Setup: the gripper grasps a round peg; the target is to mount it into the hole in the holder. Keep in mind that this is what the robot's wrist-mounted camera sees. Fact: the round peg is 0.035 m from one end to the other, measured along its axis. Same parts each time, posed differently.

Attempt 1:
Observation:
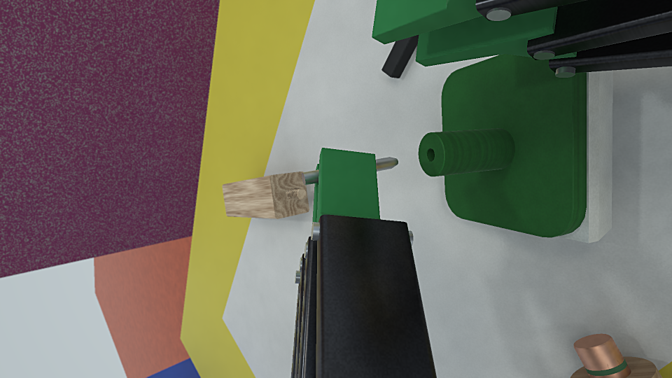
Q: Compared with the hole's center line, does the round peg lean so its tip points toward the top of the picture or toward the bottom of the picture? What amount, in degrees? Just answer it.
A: Up, 5°

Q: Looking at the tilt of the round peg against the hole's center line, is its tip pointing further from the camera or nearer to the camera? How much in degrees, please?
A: Nearer, 2°

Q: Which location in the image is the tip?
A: (396, 161)

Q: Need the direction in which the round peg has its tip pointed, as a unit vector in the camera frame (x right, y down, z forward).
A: [0.94, -0.19, 0.29]

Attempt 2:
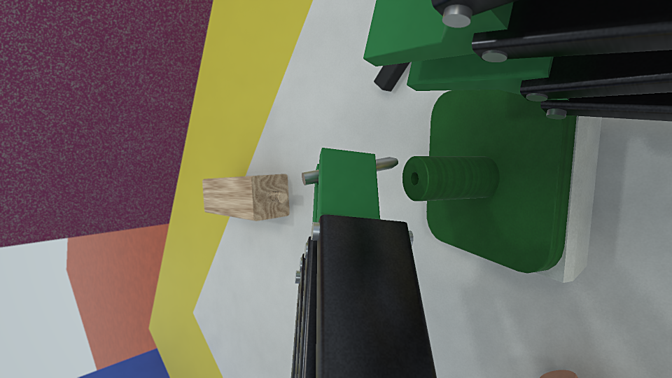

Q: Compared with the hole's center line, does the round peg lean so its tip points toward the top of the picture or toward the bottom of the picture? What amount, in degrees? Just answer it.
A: Up, 9°

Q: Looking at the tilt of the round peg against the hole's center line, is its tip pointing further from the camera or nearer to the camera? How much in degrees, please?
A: Nearer, 4°

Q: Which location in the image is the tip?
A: (396, 161)

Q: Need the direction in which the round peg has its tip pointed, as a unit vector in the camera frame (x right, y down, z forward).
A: [0.94, -0.19, 0.29]

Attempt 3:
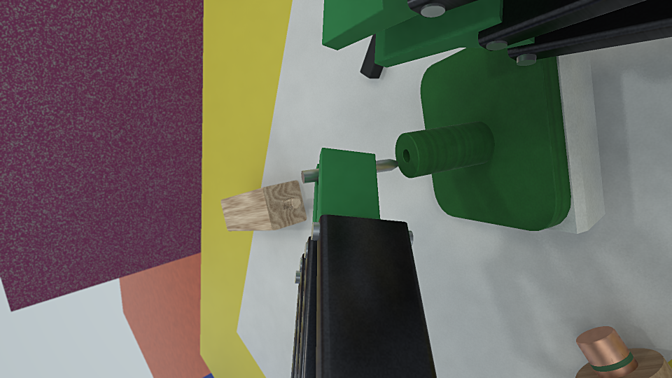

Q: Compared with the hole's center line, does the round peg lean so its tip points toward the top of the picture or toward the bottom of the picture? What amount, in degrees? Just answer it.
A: Down, 2°

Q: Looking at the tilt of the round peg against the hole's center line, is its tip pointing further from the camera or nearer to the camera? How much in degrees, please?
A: 0°

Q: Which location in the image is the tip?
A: (396, 163)

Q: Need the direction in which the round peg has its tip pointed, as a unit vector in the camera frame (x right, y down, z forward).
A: [0.94, -0.15, 0.29]

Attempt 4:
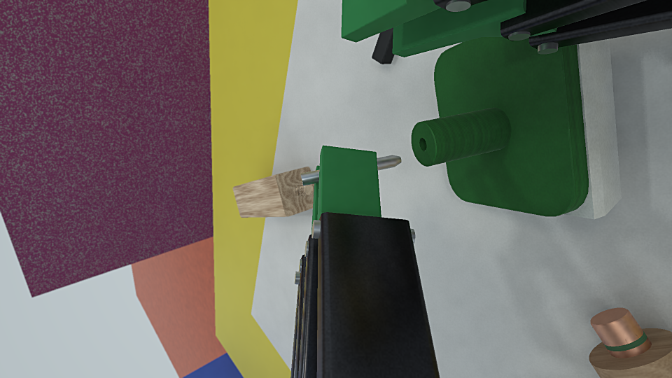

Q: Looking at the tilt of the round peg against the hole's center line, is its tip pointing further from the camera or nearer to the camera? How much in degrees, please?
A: Nearer, 10°

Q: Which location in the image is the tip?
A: (400, 159)

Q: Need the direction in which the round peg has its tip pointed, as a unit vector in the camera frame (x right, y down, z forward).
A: [0.97, -0.20, 0.10]

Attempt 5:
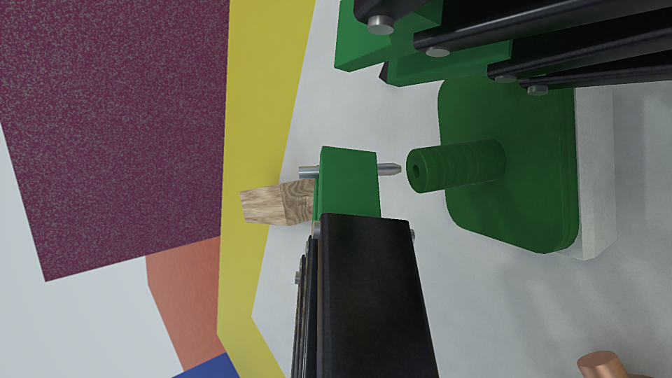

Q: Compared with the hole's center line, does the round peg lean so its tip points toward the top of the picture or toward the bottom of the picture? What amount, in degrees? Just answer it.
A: Down, 7°

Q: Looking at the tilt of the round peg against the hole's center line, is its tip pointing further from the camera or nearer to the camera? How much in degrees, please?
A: Nearer, 12°

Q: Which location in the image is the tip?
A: (400, 168)

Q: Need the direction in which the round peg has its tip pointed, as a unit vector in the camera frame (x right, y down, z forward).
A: [1.00, -0.04, 0.02]

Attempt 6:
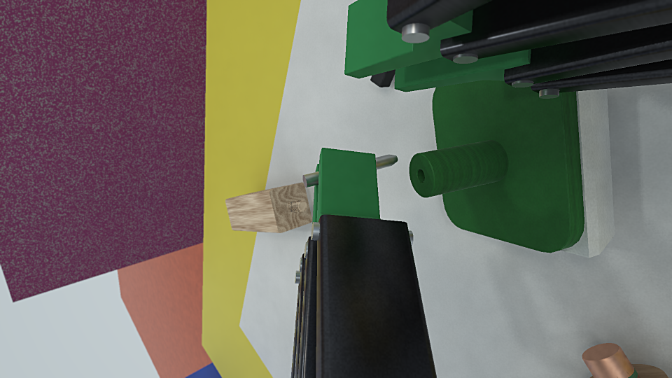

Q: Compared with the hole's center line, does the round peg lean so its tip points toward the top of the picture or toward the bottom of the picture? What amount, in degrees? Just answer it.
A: Up, 3°

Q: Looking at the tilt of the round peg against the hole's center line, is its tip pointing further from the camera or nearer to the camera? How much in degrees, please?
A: Further, 1°

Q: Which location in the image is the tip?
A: (396, 158)

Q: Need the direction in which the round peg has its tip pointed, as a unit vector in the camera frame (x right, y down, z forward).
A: [0.92, -0.24, 0.31]

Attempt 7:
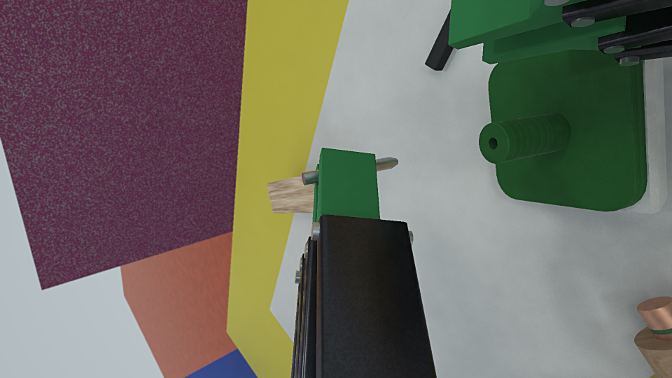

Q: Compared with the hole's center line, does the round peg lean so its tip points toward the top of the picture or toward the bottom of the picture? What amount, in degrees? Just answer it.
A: 0°

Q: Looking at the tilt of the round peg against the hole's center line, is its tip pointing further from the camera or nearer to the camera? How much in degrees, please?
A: 0°

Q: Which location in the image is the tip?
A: (396, 161)

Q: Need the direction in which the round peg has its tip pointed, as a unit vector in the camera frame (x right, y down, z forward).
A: [0.94, -0.19, 0.29]
